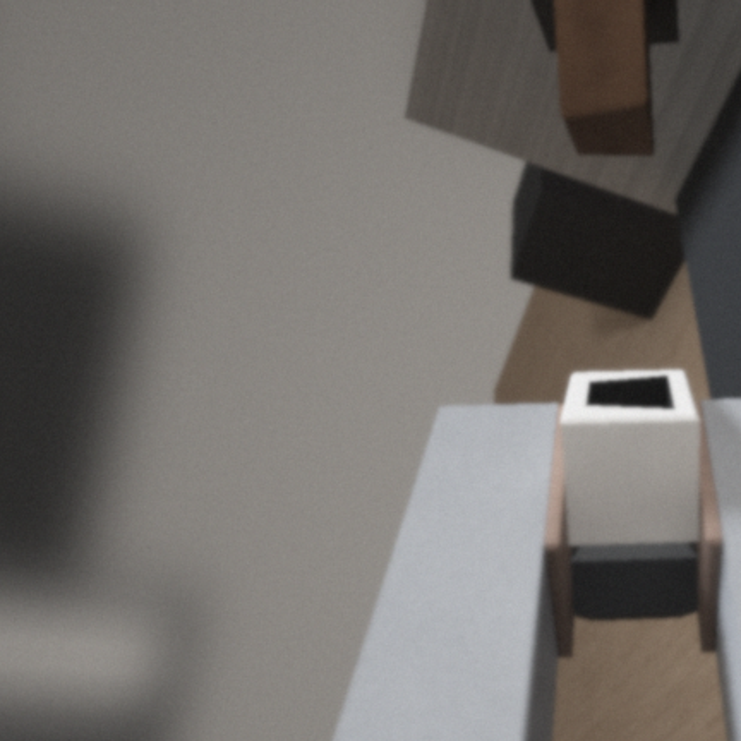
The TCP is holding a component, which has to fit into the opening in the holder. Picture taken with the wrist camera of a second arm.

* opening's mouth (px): x=629, y=391
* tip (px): x=609, y=135
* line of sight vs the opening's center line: 74 degrees
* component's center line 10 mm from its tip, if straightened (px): x=605, y=7
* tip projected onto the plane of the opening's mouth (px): x=619, y=397

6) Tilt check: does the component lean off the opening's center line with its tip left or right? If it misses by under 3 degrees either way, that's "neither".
neither

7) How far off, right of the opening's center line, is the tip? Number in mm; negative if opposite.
-1.1

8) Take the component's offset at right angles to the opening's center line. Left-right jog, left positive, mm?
-1.1 mm

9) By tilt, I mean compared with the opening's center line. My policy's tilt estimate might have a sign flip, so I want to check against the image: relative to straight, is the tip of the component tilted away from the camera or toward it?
The tip is tilted toward the camera.

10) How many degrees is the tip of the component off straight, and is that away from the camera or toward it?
20°, toward the camera

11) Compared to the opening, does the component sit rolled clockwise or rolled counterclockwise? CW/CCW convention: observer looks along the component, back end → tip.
clockwise
